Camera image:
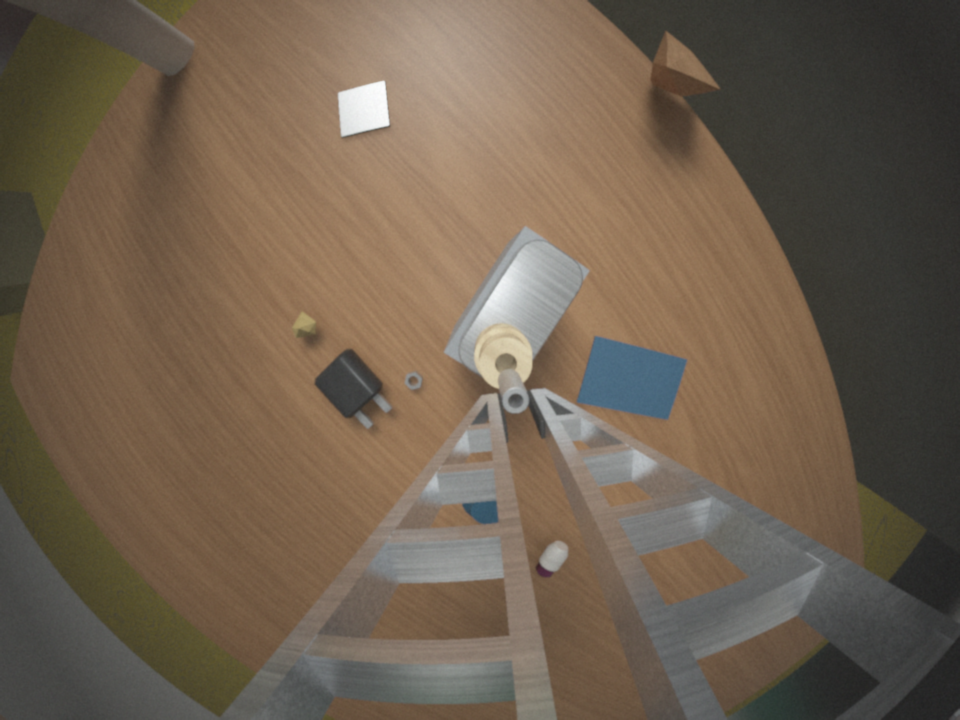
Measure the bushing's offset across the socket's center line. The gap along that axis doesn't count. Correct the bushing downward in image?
No
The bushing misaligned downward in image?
Yes
